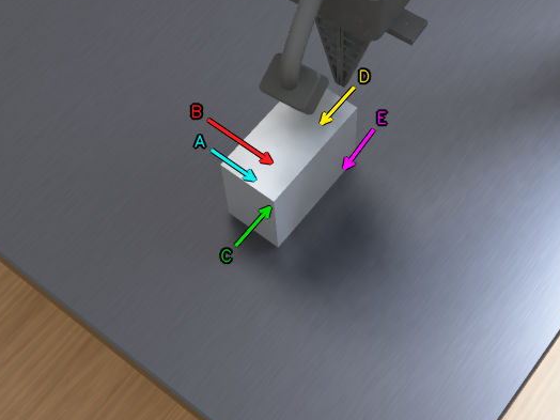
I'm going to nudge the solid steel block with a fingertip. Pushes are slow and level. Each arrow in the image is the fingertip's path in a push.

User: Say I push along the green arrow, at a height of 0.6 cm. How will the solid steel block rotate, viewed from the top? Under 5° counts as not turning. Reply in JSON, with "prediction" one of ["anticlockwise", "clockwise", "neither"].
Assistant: {"prediction": "neither"}
